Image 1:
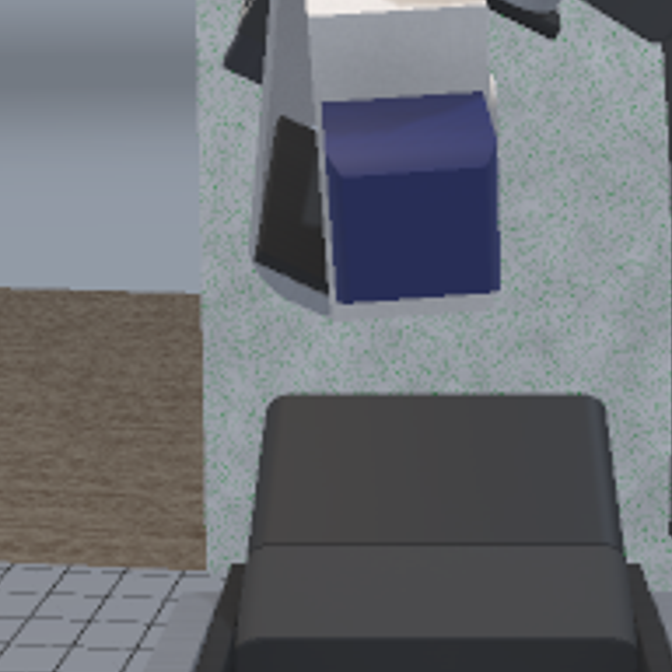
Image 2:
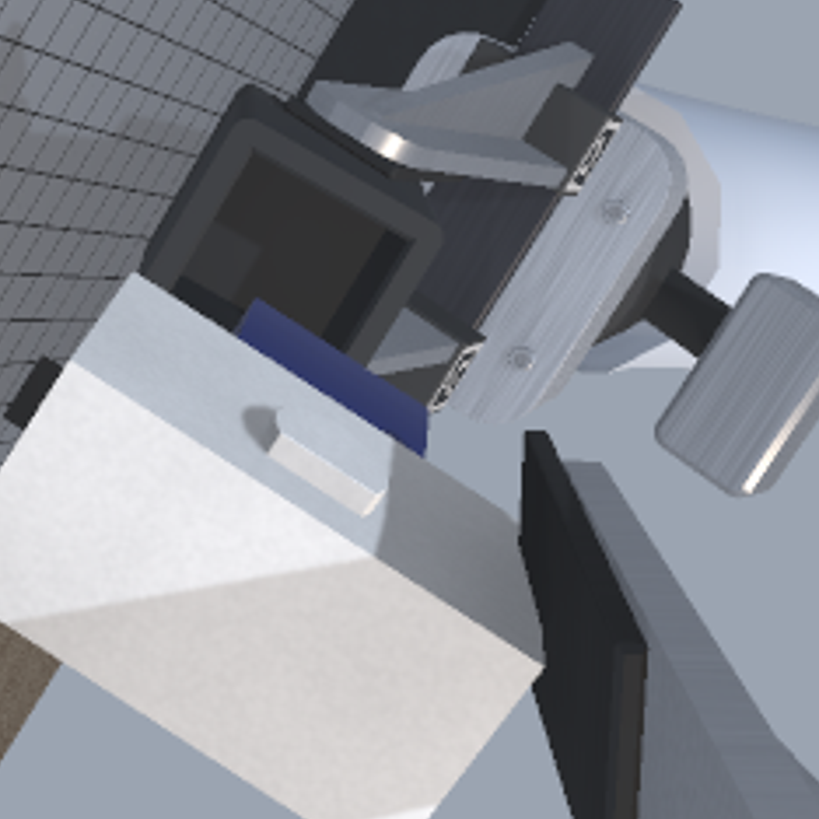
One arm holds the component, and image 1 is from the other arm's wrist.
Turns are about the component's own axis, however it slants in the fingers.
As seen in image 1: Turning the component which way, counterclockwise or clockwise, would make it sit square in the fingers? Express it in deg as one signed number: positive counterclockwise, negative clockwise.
-31.0

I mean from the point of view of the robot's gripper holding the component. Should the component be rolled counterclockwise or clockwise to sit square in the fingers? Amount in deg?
Counterclockwise, 31.0°

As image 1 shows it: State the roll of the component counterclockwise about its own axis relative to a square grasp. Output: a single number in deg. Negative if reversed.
31.0

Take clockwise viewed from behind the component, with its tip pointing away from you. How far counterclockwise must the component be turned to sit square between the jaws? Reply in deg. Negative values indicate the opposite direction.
31.0
